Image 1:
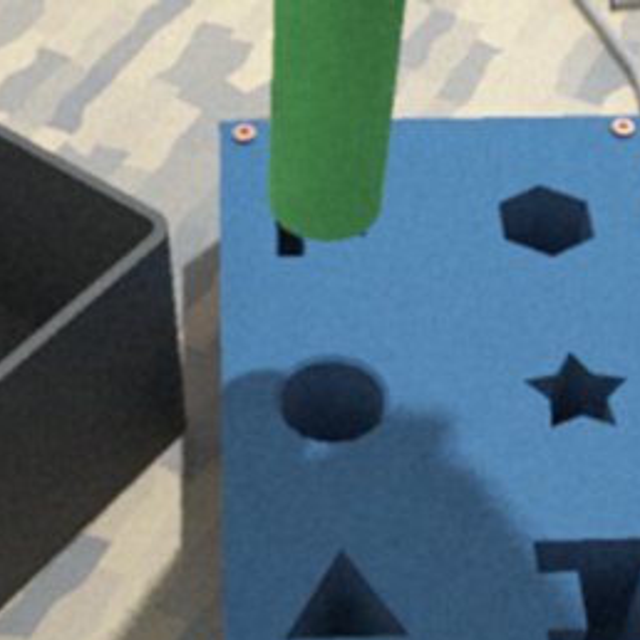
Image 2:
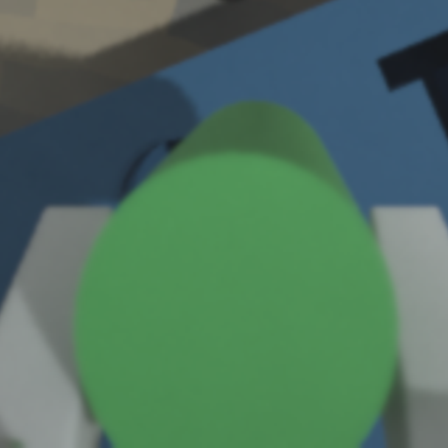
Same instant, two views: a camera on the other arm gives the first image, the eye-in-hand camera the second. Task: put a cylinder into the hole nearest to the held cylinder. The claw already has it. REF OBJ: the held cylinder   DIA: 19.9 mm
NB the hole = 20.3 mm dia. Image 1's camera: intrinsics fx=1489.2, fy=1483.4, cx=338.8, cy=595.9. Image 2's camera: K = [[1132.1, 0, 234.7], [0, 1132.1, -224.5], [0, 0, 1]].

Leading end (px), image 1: x=324, y=199
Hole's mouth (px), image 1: x=331, y=398
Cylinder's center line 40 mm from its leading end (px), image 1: x=339, y=2
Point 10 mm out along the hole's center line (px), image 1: x=332, y=362
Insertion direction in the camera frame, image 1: [-0.02, 0.55, 0.84]
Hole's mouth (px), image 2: x=181, y=205
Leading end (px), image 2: x=254, y=179
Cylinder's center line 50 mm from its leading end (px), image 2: x=246, y=242
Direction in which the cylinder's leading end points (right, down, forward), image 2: [0.03, 0.24, 0.97]
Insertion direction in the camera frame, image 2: [0.01, 0.29, 0.96]
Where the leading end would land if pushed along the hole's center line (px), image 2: x=252, y=166
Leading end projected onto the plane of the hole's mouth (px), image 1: x=321, y=348
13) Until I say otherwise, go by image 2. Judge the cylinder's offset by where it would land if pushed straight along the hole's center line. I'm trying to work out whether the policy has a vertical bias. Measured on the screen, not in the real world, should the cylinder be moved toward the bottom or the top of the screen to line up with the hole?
Bottom
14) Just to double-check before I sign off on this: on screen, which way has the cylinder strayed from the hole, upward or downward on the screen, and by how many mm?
Upward, 6 mm
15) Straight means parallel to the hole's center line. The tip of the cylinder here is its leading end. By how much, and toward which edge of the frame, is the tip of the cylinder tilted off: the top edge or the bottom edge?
2.9° toward the top edge
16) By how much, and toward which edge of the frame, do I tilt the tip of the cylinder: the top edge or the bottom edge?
2.9° toward the bottom edge
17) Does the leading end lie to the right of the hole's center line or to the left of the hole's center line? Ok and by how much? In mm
Right, 11 mm
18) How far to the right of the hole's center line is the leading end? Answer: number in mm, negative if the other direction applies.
11
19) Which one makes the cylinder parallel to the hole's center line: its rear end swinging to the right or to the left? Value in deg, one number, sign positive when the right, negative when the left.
1.5
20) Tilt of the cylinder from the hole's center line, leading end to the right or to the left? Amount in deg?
Right, 1.5 deg
